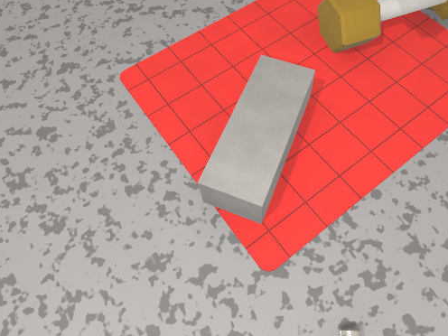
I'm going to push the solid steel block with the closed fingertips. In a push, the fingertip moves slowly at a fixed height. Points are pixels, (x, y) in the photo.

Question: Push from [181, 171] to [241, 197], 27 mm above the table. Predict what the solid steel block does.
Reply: It slides, and turns counterclockwise by about 35° (seen from above).
